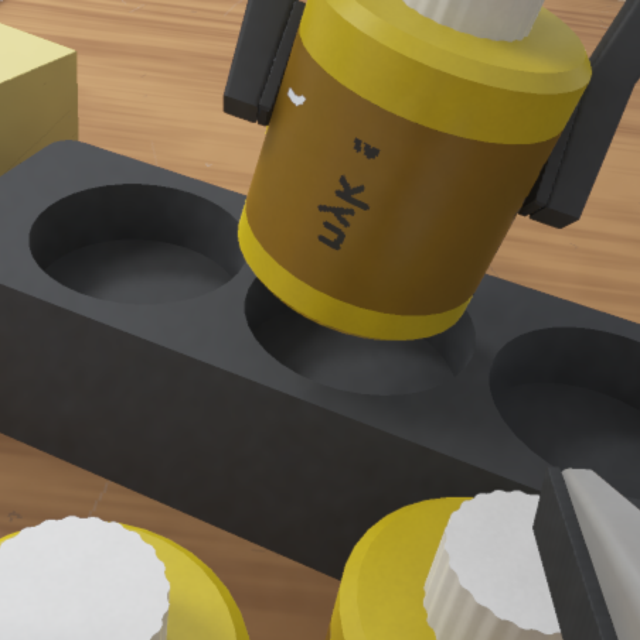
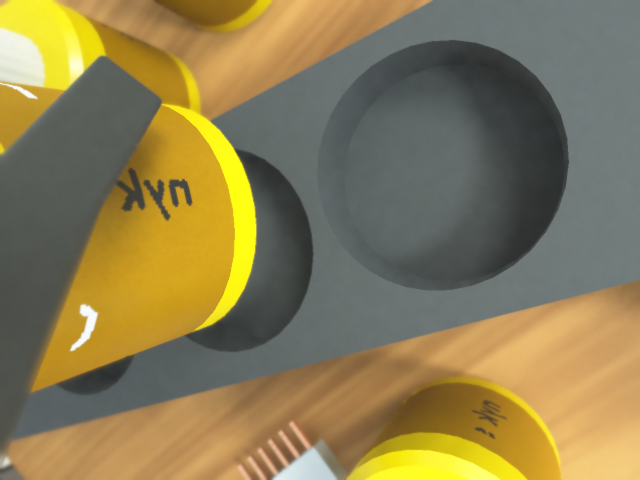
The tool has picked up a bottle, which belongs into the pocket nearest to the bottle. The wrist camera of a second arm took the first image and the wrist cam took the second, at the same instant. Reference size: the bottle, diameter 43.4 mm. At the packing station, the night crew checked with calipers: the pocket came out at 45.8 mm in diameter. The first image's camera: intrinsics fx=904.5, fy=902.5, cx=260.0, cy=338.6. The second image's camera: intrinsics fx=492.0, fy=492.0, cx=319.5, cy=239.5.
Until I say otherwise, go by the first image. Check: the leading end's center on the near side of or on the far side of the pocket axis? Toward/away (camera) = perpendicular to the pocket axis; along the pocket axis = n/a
near side
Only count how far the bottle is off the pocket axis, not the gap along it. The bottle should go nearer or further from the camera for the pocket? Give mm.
Further, 5.8 mm.
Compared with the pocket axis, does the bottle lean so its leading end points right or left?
left
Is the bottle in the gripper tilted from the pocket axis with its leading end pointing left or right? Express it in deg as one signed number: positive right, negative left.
-9
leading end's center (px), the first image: (350, 266)
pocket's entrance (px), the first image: (360, 315)
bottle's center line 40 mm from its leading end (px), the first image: (435, 64)
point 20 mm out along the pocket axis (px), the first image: (379, 229)
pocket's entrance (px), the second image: (220, 250)
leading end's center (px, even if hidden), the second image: (176, 220)
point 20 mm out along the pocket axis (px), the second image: (157, 257)
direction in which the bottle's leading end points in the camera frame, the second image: [0.53, -0.12, 0.84]
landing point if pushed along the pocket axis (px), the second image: (220, 219)
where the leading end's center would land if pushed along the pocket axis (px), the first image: (337, 329)
